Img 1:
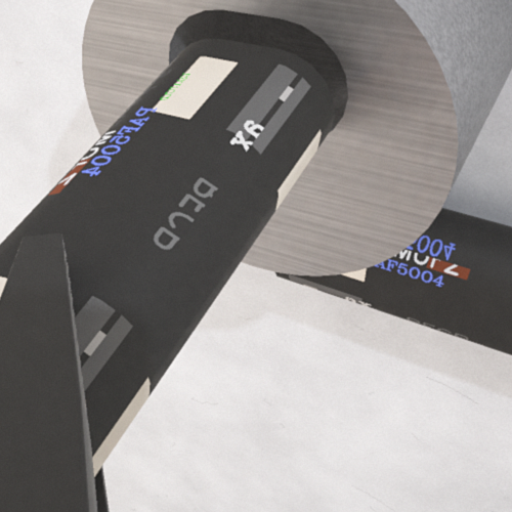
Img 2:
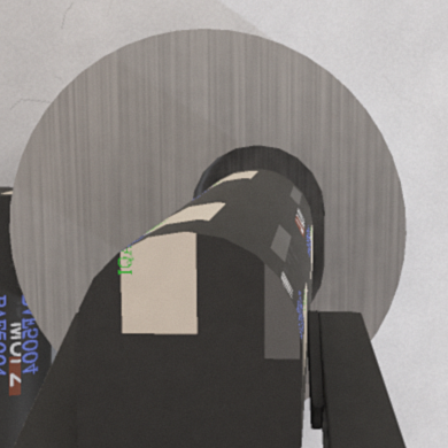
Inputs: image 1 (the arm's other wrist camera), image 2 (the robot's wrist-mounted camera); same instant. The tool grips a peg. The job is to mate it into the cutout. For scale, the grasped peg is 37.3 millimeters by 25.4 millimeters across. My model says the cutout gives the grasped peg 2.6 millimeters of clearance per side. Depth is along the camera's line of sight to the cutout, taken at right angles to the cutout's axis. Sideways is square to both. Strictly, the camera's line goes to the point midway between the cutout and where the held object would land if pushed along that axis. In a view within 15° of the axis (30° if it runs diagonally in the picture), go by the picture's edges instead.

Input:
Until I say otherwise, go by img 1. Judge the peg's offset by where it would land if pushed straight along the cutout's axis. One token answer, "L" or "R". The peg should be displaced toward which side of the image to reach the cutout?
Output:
L
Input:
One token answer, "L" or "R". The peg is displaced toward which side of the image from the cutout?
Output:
R
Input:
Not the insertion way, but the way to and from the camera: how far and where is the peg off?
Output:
1.2 mm too close to the camera
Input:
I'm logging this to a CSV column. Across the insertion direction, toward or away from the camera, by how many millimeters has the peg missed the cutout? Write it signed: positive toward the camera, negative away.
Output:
1.2
